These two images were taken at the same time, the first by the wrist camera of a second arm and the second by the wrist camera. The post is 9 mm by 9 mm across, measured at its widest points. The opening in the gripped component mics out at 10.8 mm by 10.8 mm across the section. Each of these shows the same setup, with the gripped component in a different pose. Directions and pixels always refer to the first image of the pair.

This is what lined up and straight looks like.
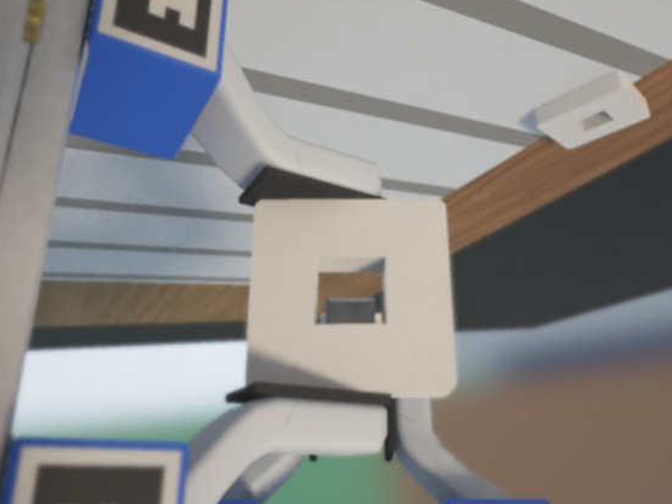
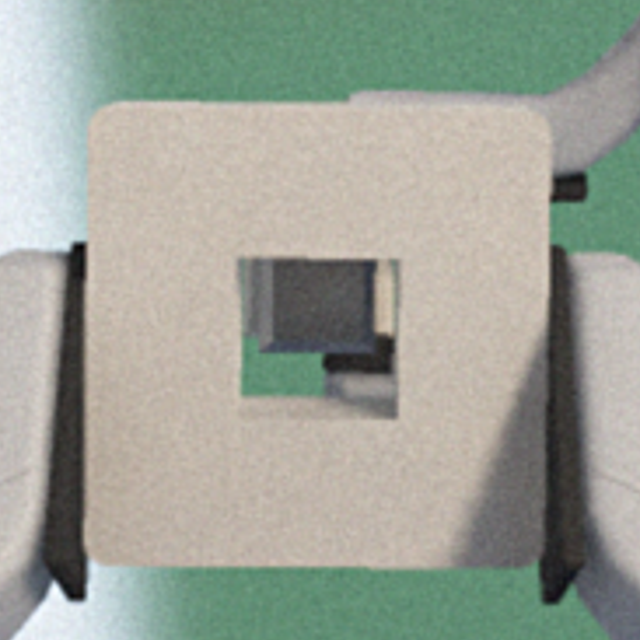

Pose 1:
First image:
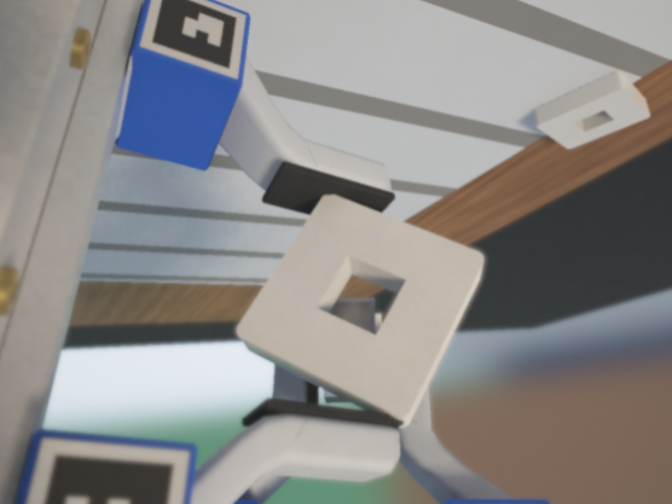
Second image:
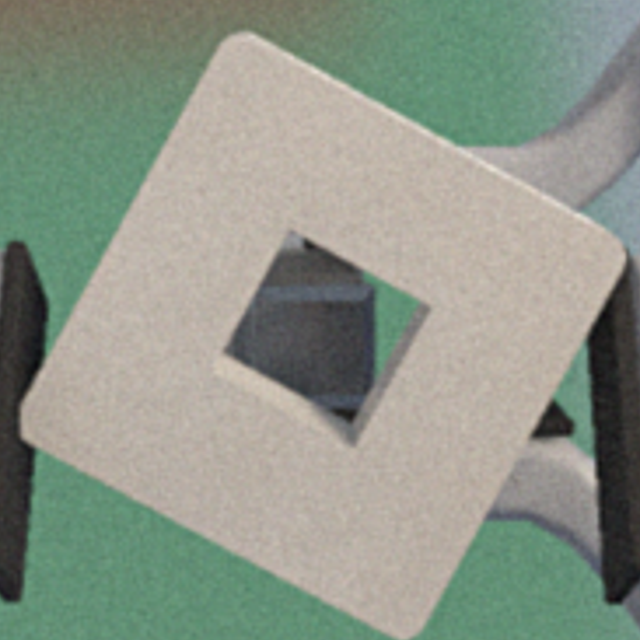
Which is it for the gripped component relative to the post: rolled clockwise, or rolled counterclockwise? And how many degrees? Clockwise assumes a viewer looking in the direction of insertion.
clockwise, 28°
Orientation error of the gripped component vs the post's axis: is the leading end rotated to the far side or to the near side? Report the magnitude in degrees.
near side, 8°
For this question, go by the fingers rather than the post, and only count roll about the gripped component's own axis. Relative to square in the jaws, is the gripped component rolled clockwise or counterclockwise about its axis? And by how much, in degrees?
clockwise, 28°
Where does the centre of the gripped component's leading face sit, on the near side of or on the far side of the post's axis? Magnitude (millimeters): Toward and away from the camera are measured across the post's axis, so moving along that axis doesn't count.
far side, 0.4 mm

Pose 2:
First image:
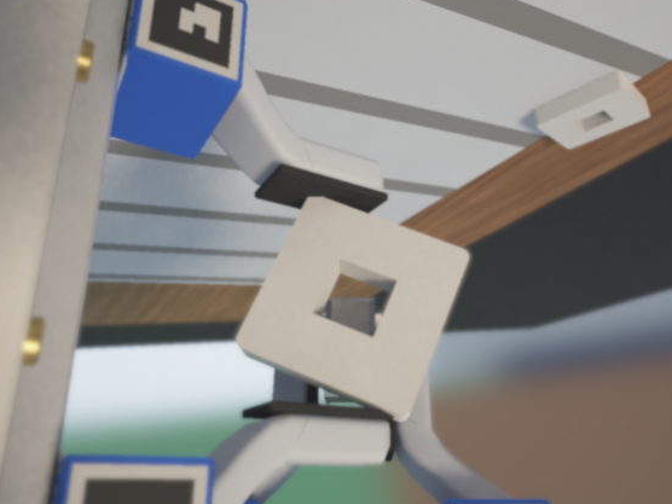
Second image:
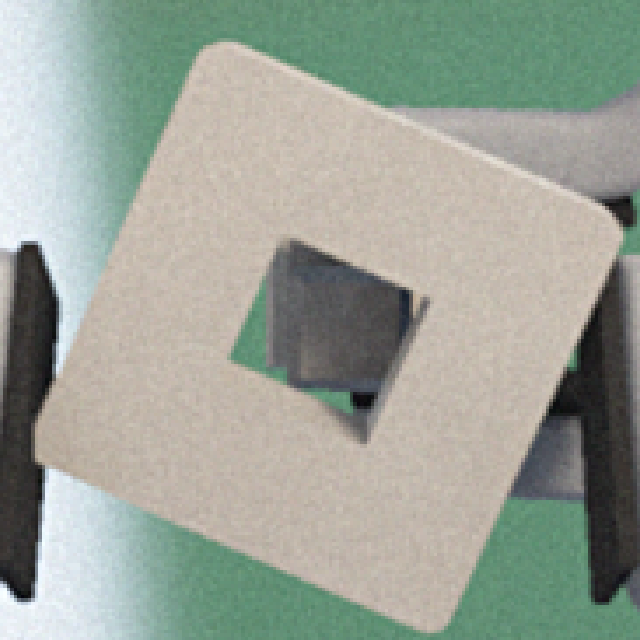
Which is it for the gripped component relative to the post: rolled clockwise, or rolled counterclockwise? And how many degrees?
clockwise, 23°
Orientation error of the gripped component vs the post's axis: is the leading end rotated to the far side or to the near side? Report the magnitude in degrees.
near side, 2°
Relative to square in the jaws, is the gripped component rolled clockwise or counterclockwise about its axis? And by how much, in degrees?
clockwise, 23°
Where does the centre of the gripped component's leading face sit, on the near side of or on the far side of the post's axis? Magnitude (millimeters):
far side, 1.6 mm
